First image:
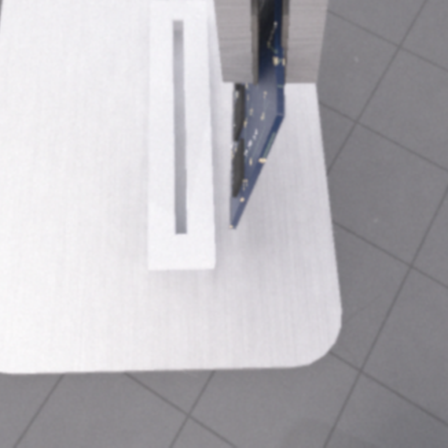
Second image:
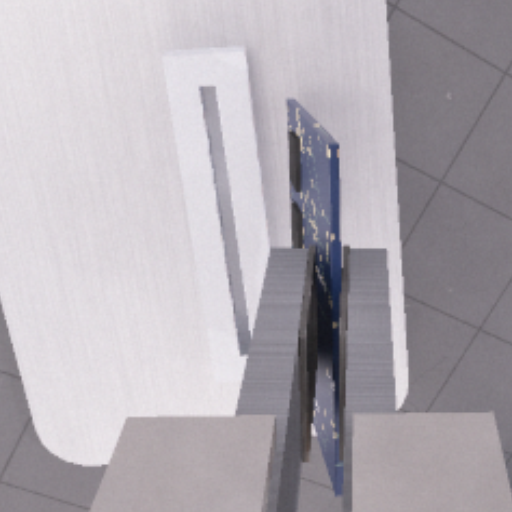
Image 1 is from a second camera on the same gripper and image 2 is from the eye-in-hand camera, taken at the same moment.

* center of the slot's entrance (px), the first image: (179, 118)
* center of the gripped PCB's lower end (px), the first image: (234, 117)
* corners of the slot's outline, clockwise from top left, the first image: (173, 19), (183, 19), (187, 234), (175, 234)
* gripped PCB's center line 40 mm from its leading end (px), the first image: (267, 19)
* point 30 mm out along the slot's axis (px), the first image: (181, 57)
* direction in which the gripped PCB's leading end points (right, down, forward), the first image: [-0.14, 0.58, 0.80]
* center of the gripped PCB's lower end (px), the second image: (295, 240)
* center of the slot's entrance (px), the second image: (228, 229)
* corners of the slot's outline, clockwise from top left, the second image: (199, 86), (215, 85), (253, 354), (239, 355)
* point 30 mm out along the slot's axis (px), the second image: (221, 288)
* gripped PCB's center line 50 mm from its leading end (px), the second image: (336, 330)
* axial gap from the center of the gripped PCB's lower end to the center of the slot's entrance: 4.7 mm
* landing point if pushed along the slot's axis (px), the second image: (294, 233)
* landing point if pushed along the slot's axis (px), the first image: (233, 125)
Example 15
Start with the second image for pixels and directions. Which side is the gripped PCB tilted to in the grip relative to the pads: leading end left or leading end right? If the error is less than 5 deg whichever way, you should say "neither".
left
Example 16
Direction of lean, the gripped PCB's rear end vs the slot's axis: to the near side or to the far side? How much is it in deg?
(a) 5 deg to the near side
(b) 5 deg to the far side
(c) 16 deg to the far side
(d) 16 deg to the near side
a
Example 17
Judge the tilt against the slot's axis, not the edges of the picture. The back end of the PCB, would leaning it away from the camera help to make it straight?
Yes
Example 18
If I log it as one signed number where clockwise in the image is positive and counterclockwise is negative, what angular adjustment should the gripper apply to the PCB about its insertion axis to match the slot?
-4°
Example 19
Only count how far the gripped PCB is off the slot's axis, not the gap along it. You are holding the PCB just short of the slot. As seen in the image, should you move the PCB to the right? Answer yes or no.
No
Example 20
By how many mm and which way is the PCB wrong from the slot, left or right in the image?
13.8 mm right
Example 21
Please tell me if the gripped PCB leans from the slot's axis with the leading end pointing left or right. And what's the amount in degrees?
left, 6 deg
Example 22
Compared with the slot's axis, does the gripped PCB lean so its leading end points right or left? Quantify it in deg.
left, 6 deg
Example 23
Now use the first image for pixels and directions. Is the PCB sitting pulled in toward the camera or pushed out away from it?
Pulled in toward the camera, 0.8 mm.
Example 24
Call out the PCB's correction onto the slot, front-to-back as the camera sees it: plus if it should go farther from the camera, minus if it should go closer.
+0.8 mm
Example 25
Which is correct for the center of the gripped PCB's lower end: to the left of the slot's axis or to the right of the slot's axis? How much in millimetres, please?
right, 13.8 mm
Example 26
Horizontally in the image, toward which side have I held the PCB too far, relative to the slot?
The right.
